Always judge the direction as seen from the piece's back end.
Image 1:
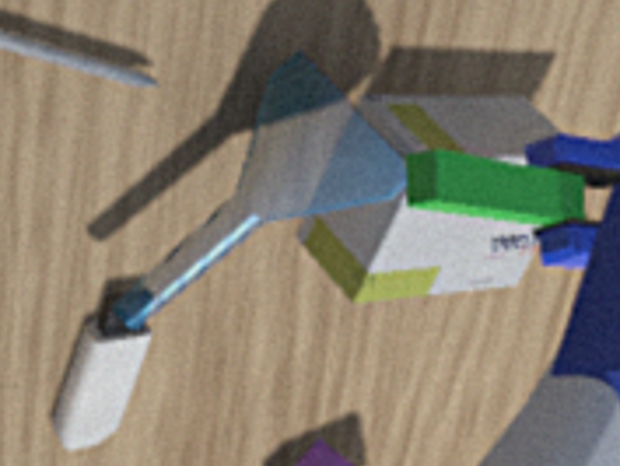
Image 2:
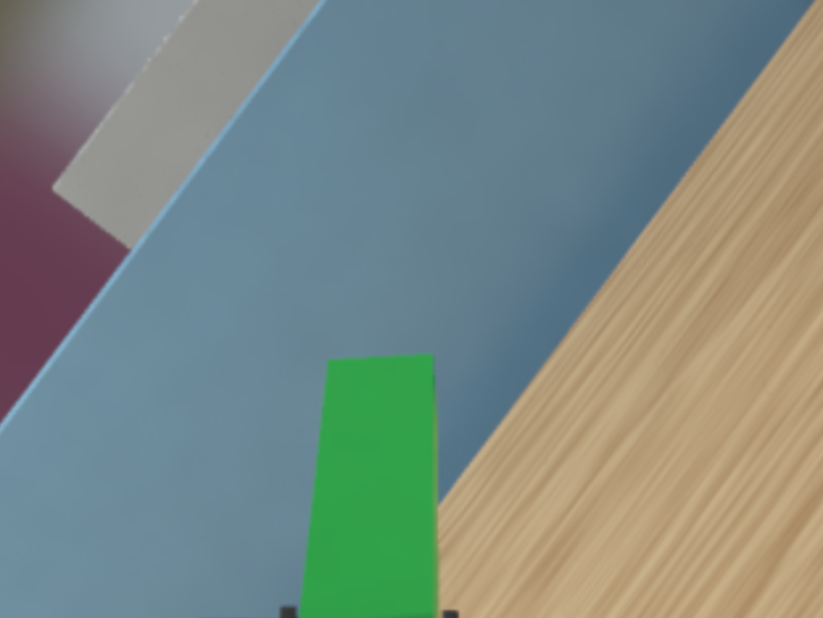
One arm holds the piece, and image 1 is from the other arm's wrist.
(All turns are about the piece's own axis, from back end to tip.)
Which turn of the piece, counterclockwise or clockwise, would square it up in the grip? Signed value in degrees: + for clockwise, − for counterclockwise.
5.4

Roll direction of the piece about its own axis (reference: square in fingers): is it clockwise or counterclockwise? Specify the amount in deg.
5.4 degrees counterclockwise
